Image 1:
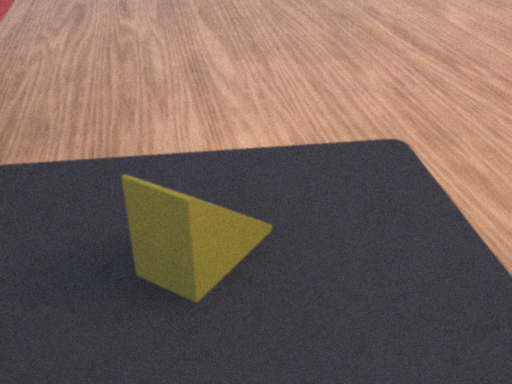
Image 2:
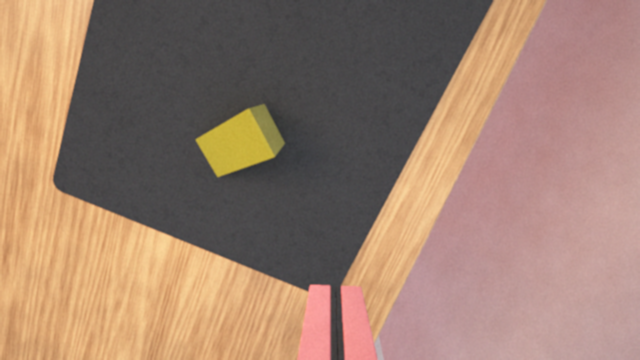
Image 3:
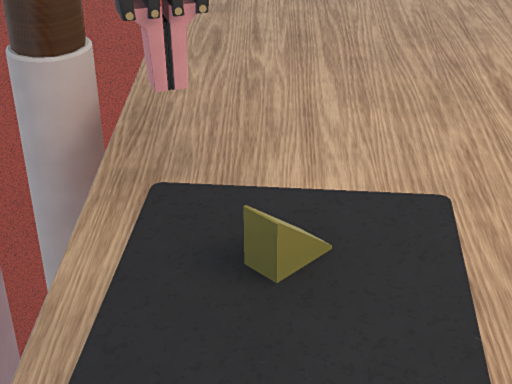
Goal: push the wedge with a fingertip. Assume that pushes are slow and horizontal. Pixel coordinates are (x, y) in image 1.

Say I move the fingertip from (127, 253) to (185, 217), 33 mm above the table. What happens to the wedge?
It slides, and turns counterclockwise by about 10° (seen from above).
